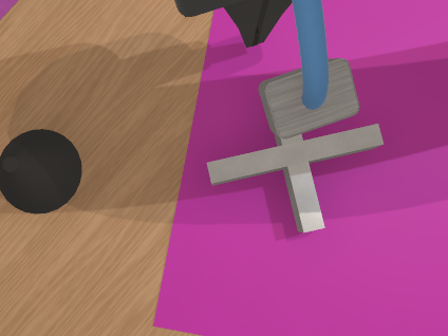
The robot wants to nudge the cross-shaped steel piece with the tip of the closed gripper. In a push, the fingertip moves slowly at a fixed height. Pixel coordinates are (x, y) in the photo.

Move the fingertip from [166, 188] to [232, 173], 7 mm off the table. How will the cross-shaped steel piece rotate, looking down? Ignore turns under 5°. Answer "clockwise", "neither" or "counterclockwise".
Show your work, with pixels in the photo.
In the photo, it goes mostly right.
The center of mass is at [292, 155].
The push's line passes through the center of mass.
Pushing right, through the center of mass, slides it with almost no turn.
Answer: neither
